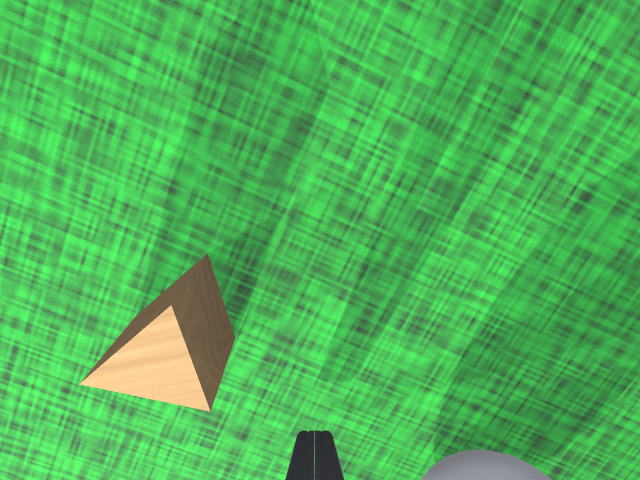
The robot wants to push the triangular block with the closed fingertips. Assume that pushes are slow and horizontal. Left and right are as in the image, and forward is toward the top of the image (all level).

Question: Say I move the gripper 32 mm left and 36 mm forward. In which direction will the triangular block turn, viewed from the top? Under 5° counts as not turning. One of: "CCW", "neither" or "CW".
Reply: neither
